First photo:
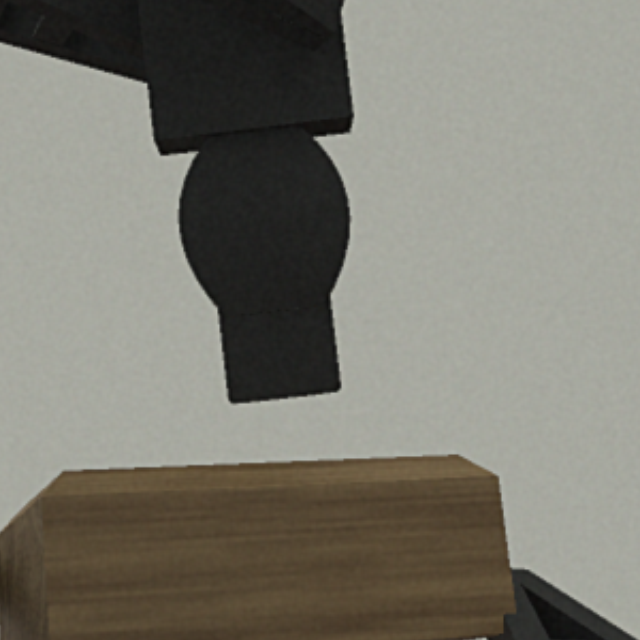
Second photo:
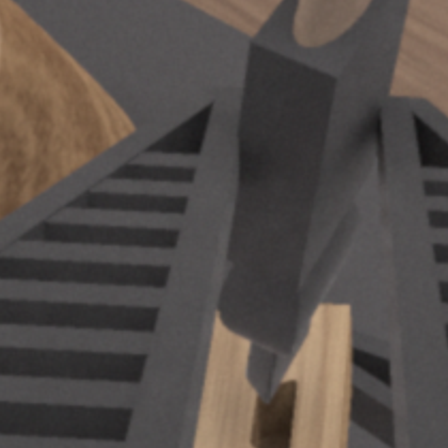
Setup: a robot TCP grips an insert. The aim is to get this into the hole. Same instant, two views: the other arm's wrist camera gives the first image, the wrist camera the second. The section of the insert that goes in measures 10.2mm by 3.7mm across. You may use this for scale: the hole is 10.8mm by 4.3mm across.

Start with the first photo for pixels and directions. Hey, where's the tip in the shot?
[285, 398]

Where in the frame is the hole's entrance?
[270, 470]

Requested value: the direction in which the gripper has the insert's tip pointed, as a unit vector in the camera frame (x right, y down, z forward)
[0.11, 0.99, -0.06]

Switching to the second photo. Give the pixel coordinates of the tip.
[273, 362]

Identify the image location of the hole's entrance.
[273, 419]

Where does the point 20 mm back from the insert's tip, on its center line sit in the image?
[295, 236]

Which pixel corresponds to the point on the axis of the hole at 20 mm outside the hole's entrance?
[265, 285]

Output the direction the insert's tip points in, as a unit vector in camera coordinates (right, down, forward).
[-0.12, 0.79, 0.61]

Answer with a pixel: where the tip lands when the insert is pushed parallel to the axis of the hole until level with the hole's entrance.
[275, 403]

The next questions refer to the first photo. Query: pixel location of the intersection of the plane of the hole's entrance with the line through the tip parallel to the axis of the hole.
[292, 469]

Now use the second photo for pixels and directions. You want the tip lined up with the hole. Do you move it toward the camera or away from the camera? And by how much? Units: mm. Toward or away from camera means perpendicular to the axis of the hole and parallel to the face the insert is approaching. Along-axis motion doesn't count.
toward, 2.1 mm

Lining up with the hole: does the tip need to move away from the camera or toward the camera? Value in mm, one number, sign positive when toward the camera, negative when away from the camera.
+2.1

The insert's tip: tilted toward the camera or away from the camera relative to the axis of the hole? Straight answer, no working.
away

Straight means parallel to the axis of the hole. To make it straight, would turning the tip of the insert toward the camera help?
Yes

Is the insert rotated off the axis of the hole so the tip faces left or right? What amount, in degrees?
left, 8°

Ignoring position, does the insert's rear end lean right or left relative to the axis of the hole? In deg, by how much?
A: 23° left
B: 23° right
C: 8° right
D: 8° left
C

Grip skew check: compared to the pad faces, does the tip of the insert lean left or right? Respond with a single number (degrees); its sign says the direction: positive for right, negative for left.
-5

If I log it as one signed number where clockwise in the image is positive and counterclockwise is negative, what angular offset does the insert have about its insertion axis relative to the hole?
20°

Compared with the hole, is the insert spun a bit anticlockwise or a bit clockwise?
clockwise

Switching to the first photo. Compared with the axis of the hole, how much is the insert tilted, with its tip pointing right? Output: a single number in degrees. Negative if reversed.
+1

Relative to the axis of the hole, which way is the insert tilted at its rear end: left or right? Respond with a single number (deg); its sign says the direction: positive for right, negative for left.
-1

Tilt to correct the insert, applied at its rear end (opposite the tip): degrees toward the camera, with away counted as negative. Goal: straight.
-10°
